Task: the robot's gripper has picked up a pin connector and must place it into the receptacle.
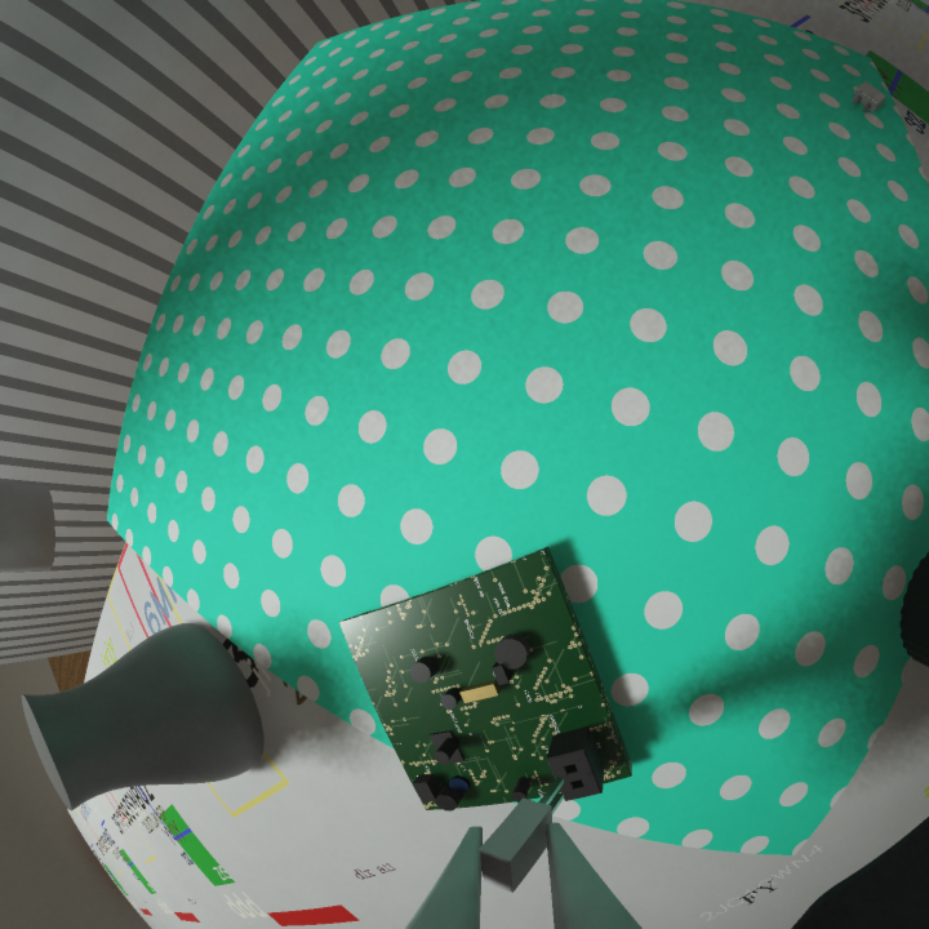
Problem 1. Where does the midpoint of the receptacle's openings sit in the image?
[574, 777]
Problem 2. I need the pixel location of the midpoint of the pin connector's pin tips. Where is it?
[560, 787]
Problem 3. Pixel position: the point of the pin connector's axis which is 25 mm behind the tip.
[499, 868]
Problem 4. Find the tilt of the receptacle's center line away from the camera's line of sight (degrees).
37°
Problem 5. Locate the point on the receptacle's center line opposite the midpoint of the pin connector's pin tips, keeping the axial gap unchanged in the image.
[571, 796]
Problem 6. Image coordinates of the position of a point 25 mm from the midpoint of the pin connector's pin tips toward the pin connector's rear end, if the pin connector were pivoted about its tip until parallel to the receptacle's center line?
[538, 869]
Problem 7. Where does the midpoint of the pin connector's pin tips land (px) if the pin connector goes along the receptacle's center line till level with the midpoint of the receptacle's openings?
[564, 768]
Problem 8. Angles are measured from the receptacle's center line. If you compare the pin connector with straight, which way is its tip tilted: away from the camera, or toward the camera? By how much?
Toward the camera, 8 degrees
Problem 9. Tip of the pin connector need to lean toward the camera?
No
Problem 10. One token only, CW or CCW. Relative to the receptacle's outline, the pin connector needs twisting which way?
CCW
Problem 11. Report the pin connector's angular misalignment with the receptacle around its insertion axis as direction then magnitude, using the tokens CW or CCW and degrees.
CW 19
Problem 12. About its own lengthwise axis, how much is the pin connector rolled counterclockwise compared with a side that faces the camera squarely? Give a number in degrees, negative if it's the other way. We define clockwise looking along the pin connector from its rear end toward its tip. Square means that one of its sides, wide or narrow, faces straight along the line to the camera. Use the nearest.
23
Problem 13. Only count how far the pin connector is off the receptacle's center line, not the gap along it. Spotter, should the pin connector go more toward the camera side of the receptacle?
No
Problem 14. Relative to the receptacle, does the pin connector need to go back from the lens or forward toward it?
Back from the lens, 2.4 mm.
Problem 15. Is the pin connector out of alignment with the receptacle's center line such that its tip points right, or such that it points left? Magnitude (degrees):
Right, 16°
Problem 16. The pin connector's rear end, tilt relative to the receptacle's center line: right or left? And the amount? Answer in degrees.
Left, 16°
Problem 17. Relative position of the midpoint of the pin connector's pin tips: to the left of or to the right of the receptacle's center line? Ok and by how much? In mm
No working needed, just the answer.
Left, 2.6 mm
